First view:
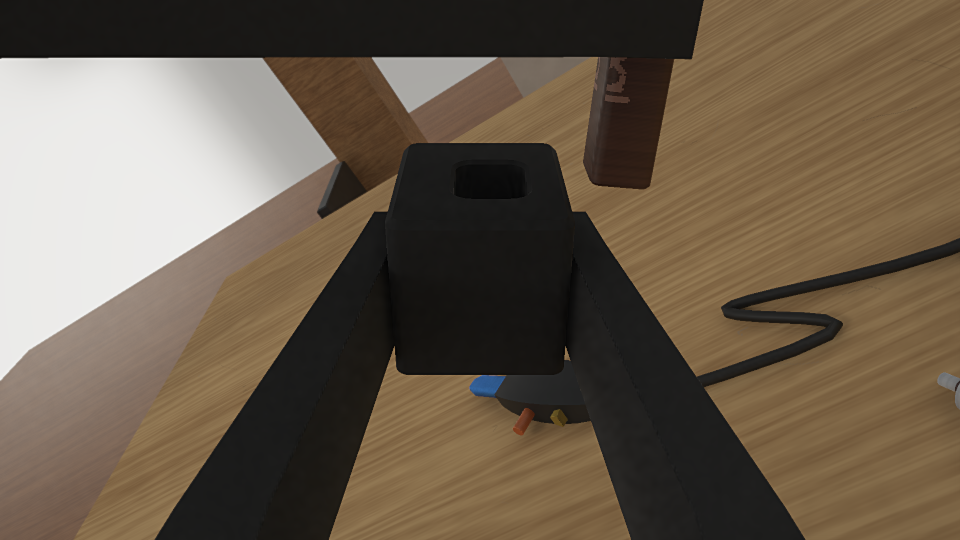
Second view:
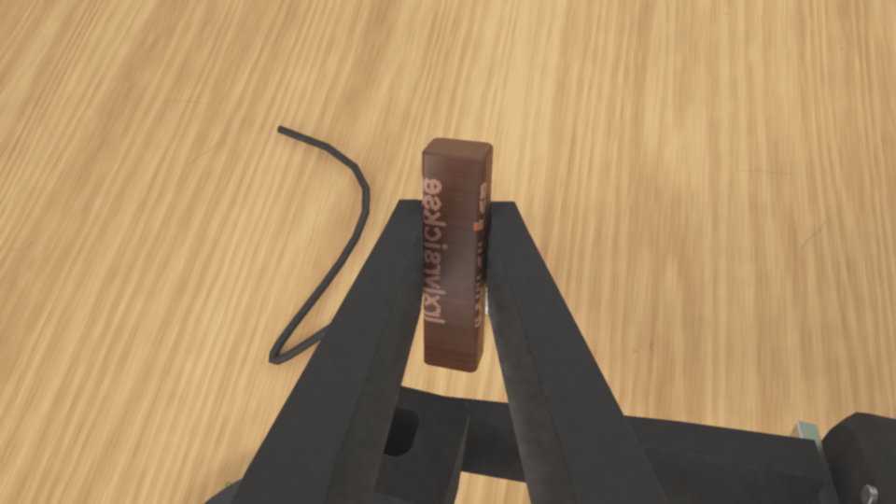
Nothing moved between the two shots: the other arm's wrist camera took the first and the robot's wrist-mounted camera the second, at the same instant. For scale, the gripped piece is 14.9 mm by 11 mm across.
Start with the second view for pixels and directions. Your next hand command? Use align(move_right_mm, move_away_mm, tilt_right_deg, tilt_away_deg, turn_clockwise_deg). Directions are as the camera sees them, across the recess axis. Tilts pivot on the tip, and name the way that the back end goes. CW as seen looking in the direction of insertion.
align(-18.1, -19.6, 4, -5, -2)

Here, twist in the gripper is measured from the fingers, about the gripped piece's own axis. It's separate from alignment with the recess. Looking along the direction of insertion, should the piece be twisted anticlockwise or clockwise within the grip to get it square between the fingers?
anticlockwise

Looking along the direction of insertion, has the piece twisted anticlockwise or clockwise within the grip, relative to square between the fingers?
clockwise

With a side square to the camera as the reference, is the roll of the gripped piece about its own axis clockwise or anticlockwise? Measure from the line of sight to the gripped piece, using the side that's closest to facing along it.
clockwise
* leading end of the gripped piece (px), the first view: x=614, y=176
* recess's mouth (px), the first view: x=490, y=178
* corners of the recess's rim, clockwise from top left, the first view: x=455, y=161, x=524, y=161, x=529, y=197, x=452, y=197
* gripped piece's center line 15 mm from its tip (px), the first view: x=628, y=95
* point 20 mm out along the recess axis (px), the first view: x=491, y=82
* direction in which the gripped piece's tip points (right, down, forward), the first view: [-0.08, 0.90, 0.43]
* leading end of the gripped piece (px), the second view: x=453, y=357
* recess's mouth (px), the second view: x=379, y=424
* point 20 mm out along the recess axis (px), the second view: x=381, y=368
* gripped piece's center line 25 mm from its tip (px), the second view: x=455, y=280
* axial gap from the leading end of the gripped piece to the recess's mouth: 6.1 mm
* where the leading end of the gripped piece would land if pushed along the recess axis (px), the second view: x=451, y=373
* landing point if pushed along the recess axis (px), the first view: x=611, y=205
